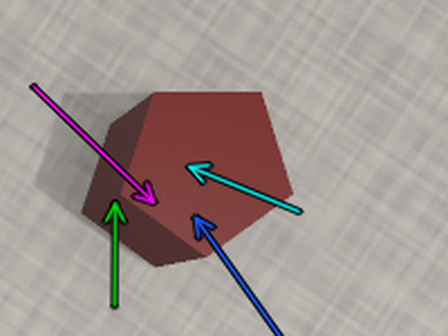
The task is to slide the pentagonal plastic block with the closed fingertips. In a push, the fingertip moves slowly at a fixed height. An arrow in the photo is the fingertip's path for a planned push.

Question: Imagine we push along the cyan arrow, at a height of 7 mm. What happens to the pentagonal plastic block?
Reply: It slides, and turns counterclockwise by about 10° (seen from above).
